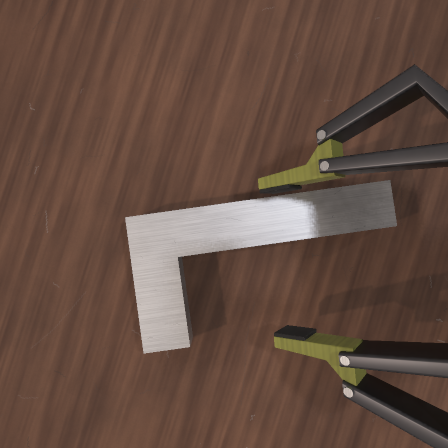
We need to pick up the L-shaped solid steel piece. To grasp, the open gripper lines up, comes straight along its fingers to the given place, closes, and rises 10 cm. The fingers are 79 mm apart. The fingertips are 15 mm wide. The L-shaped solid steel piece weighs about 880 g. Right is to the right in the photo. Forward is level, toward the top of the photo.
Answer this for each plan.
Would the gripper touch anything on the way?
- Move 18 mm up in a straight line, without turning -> No
